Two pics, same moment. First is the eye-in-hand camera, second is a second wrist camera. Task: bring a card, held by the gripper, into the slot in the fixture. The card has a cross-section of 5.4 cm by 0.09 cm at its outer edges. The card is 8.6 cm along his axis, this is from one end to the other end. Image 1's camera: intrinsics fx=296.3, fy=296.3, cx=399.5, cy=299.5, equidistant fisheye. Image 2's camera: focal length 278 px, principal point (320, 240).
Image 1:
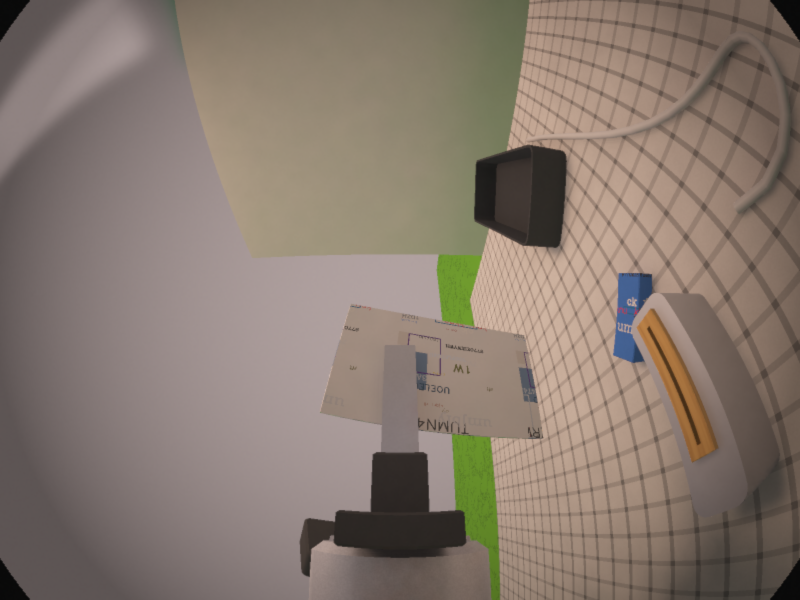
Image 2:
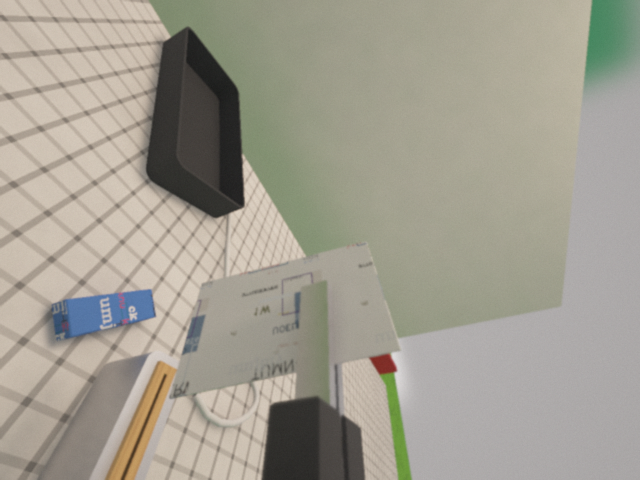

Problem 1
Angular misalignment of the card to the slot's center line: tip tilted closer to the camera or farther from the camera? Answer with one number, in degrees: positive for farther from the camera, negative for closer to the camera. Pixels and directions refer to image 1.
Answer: 6
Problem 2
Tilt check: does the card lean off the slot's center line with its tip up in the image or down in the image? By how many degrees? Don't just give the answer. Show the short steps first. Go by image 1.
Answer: Tip at (534, 382)
50 mm back along its center line: (425, 367)
If it were straight, that would be at (422, 388)
The difference has a component of 19.4 px up in the image
At about 2.43 px/mm, that's 19.4 / 2.43 = 8.0 mm
Its rear end leans asin(8.0 / 50) = 9° that way, so its tip points down in the image
Answer: 9° down
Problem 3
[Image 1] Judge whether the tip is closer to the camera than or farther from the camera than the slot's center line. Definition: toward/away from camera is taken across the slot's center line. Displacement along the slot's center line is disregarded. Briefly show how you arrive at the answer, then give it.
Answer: Image 1: tip at (534, 382), slot at (674, 381)
Image 2: tip at (188, 331), slot at (142, 431)
Let g be the gap along the axis, d the offset away from image 1's camera, and s the offset downward in image 1
s ≈ -9.4 mm
In image 1 it looks 61.0 mm out along the axis: 0.61 g + 0.79 d + 0.04 s = 61.0
In image 2 it looks 10.9 mm out along the axis: 0.62 g - 0.57 d - 0.53 s = 10.9
Solving: g = 47.4 mm, d = 41.1 mm
Answer: farther
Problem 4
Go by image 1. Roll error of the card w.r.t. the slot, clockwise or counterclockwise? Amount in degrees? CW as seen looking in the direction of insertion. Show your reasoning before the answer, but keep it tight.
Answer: Across its tip, its midline runs from (524, 337) to (542, 435)
Matched to the slot, that would run from (525, 336) to (541, 436)
So it's rolled about 2° counterclockwise
Answer: 2° counterclockwise
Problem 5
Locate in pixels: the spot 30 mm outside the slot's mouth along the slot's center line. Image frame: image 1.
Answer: (625, 393)
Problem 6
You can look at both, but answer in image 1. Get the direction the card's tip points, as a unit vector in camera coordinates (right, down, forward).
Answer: [0.98, 0.18, 0.04]
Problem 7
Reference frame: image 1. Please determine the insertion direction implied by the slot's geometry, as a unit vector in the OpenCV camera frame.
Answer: [1.00, 0.00, 0.00]
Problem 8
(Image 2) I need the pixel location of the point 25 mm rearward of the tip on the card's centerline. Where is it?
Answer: (241, 319)
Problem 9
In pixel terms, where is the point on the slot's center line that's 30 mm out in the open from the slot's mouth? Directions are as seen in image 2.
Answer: (189, 425)
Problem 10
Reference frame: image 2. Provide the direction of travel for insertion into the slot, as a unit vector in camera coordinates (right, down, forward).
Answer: [-0.91, 0.30, 0.29]
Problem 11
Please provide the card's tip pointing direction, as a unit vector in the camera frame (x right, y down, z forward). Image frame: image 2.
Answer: [-0.96, 0.25, 0.11]
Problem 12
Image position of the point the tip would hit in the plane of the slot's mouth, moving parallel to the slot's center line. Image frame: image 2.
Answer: (113, 351)
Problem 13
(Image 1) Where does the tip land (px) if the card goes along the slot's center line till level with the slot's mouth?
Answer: (612, 372)
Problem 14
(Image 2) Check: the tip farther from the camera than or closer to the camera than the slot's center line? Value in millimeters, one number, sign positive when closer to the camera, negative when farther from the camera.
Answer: 17.7
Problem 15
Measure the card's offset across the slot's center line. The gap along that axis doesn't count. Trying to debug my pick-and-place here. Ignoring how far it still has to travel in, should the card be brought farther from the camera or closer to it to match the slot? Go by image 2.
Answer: Farther
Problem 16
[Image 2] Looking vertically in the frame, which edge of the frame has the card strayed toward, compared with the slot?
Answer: The top edge
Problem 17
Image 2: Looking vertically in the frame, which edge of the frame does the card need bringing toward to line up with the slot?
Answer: The bottom edge
